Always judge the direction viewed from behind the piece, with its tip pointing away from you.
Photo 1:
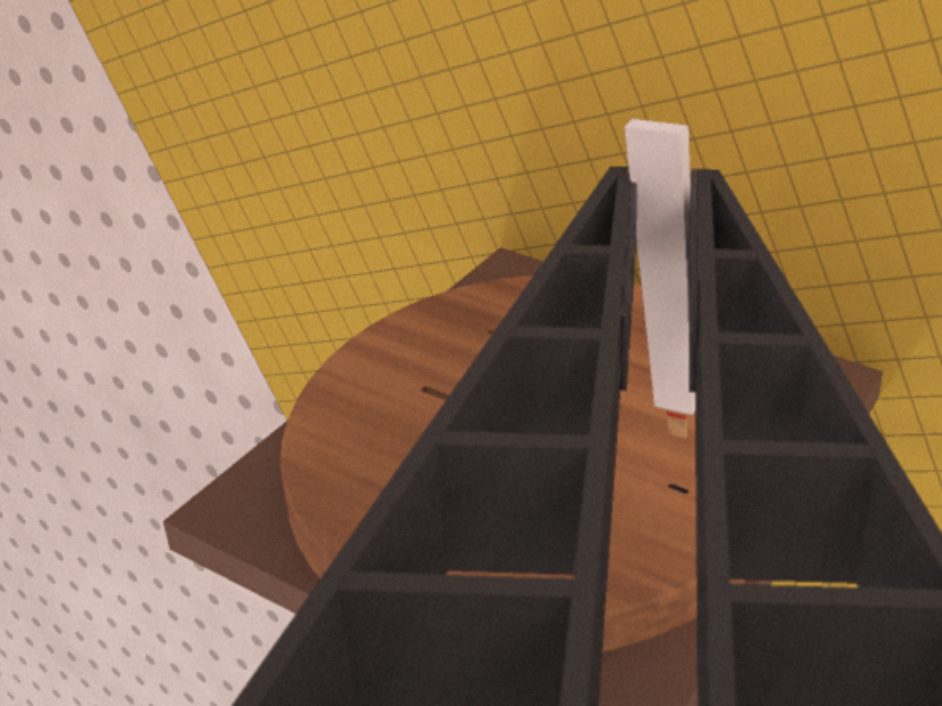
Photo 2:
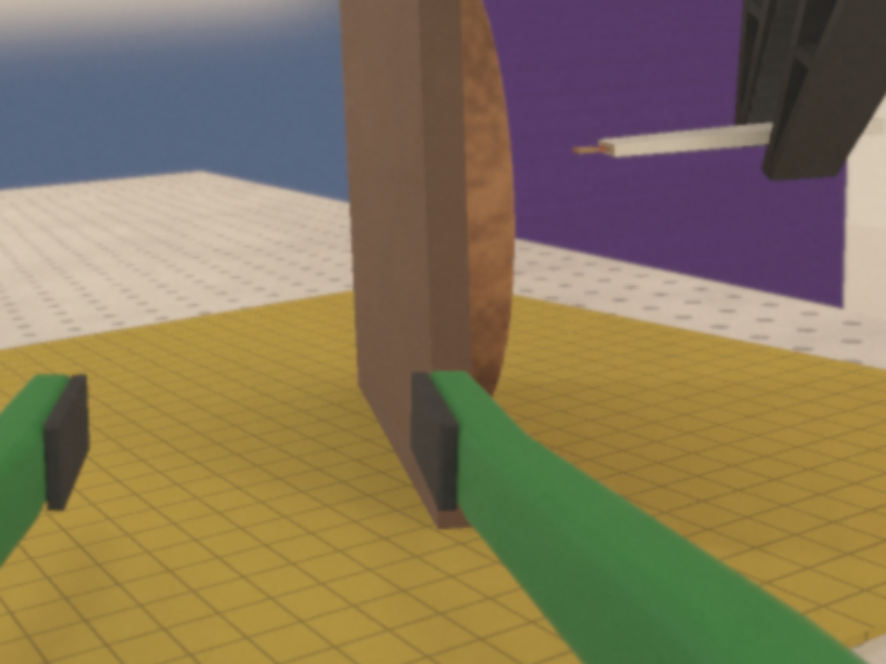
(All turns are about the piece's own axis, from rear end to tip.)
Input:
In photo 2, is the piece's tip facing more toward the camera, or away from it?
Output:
toward
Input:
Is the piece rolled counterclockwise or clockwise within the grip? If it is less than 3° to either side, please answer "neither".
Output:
clockwise
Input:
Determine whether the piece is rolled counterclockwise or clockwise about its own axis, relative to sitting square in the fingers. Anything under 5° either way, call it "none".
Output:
clockwise
